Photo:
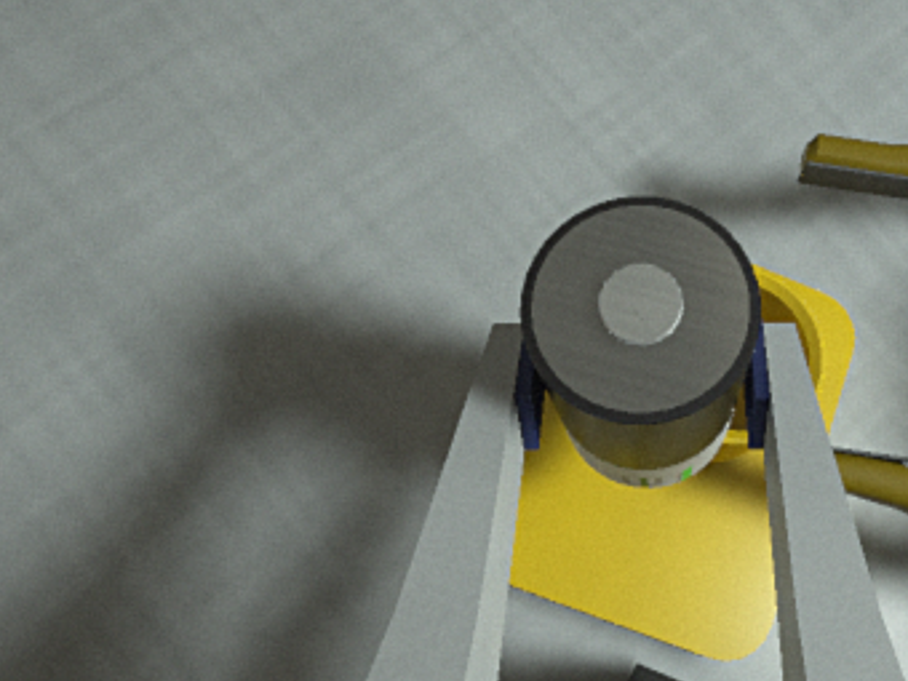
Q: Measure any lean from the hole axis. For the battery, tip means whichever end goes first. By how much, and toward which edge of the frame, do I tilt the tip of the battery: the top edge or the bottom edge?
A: 2° toward the top edge
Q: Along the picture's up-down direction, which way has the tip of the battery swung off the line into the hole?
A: Downward
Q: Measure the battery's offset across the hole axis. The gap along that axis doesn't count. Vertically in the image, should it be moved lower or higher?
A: Higher
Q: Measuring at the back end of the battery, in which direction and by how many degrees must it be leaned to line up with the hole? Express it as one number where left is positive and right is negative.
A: -12°
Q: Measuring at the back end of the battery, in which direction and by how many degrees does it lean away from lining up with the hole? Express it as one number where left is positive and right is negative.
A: +12°
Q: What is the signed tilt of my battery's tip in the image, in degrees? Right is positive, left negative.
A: 12°
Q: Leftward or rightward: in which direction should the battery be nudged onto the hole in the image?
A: Rightward
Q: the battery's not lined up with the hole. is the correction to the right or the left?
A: to the right
